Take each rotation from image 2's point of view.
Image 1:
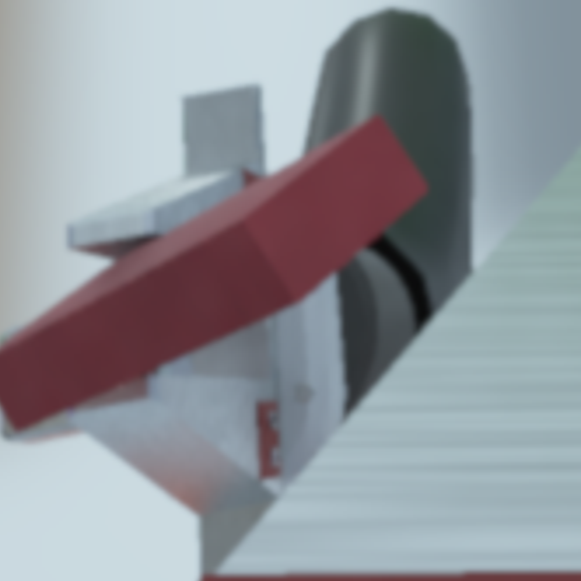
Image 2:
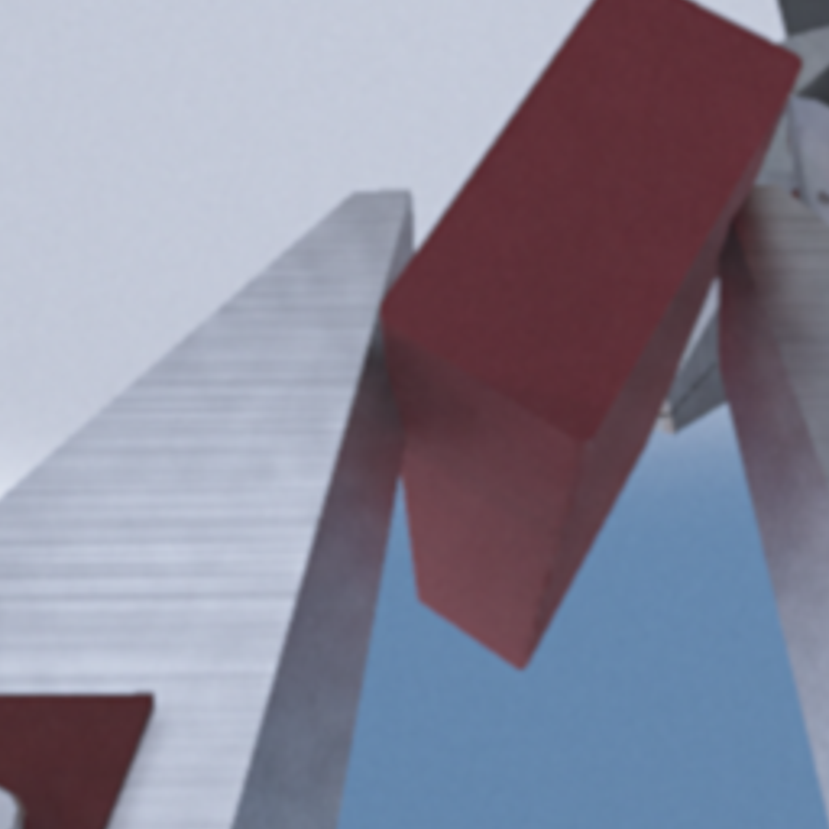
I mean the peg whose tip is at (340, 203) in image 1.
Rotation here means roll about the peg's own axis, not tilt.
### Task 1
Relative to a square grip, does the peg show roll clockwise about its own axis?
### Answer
Yes
